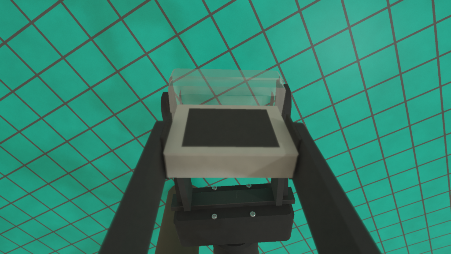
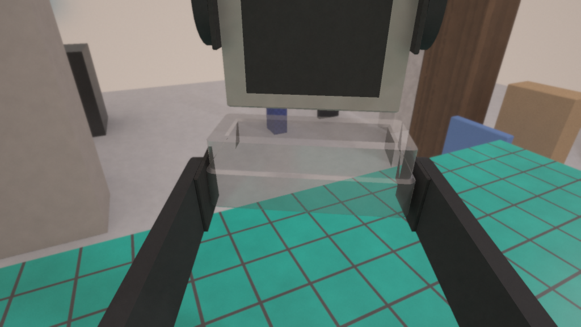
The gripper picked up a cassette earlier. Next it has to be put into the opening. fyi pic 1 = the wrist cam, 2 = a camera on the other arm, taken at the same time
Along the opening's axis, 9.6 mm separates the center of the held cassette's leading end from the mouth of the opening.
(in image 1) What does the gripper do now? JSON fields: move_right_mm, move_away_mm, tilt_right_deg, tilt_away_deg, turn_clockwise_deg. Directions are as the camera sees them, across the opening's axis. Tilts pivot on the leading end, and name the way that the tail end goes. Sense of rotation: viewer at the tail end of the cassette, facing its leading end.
{"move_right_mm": 0.0, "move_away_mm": 0.0, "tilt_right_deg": 0, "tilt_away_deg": 0, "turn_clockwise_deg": 0}
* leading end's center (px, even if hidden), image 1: [227, 115]
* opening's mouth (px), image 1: [226, 107]
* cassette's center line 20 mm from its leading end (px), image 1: [228, 134]
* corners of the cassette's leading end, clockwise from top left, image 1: [179, 104], [275, 106], [272, 124], [180, 123]
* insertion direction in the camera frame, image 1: [-0.03, -0.53, 0.84]
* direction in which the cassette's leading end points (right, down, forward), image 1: [-0.03, -0.53, 0.84]
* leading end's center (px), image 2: [311, 103]
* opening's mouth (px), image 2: [310, 129]
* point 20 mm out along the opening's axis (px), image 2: [313, 73]
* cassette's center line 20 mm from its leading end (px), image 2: [314, 42]
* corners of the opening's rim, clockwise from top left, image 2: [237, 119], [388, 125], [395, 141], [227, 134]
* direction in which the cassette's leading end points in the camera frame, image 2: [-0.01, 0.87, 0.48]
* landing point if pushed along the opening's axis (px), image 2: [310, 129]
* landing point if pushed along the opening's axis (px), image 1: [226, 107]
